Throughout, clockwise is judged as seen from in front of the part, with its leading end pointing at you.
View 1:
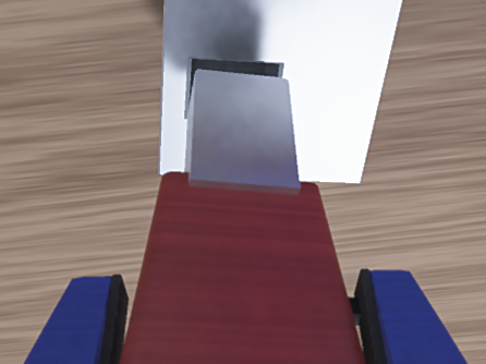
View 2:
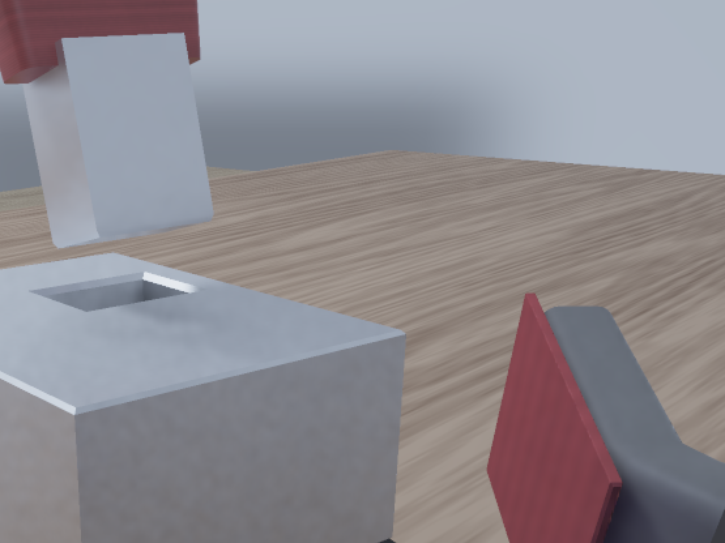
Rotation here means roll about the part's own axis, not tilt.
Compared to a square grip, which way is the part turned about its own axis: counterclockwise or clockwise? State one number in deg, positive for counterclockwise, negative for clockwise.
10
